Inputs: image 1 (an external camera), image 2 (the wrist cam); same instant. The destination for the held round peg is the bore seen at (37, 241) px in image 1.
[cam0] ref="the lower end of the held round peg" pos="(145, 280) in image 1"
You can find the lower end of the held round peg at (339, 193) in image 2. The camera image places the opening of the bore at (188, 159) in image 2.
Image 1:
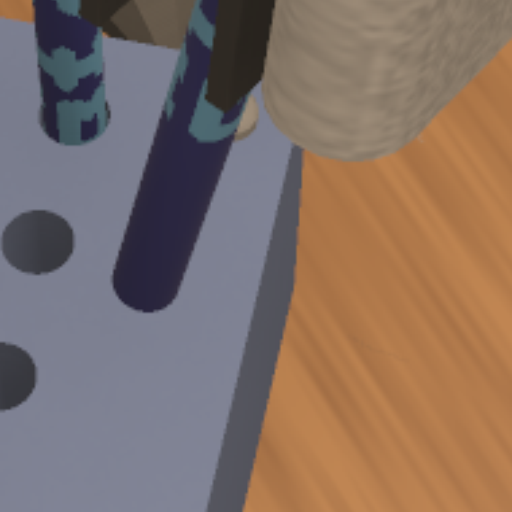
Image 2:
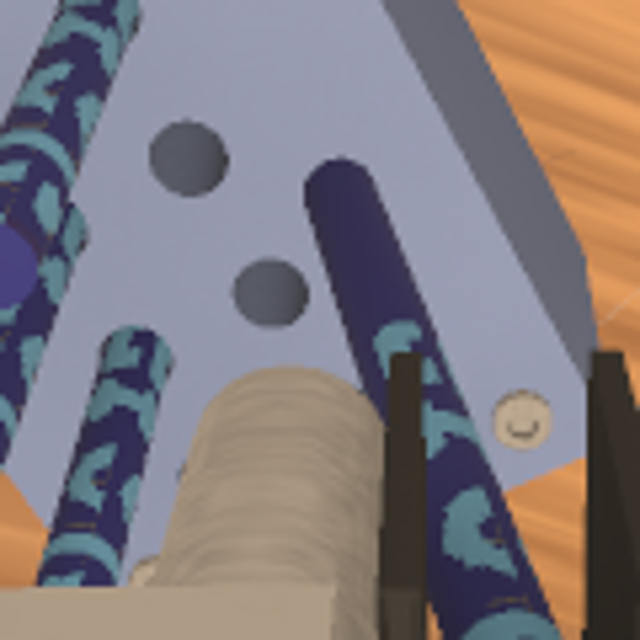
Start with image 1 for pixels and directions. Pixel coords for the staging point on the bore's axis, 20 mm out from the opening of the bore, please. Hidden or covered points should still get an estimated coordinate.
(24, 105)

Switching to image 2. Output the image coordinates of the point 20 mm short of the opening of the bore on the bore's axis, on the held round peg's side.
(157, 277)

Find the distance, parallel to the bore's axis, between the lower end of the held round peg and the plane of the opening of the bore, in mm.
6.7 mm

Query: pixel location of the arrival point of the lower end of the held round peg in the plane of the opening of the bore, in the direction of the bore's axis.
(342, 157)

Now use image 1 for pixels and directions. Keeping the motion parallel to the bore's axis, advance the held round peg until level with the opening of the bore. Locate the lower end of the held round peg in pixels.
(147, 322)

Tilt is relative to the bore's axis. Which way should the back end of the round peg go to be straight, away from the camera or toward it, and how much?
Away from the camera, 5 degrees.

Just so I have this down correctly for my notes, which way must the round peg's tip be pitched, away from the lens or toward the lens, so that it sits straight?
Toward

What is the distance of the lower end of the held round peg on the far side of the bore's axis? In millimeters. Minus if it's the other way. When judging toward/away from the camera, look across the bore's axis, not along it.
-7.7

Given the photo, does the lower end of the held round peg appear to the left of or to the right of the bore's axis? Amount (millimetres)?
right, 8.1 mm

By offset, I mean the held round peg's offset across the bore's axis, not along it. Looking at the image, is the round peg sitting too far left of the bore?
No

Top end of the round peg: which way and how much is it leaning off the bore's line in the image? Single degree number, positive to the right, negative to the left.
8°

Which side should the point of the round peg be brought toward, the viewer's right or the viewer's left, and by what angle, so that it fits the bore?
The viewer's right, 8°

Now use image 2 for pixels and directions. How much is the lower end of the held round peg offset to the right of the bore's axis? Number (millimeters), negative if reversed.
10.9

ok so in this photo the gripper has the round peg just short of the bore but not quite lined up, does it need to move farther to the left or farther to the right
farther to the left
